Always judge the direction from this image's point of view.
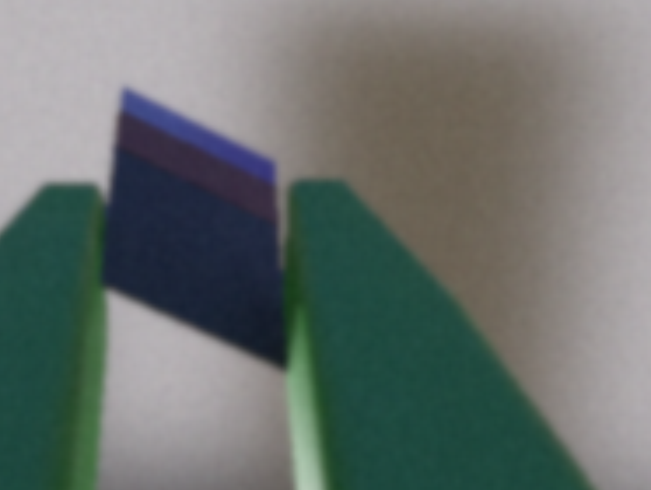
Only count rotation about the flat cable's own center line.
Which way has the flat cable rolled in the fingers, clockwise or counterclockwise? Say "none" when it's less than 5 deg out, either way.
Clockwise

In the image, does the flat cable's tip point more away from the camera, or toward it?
Away
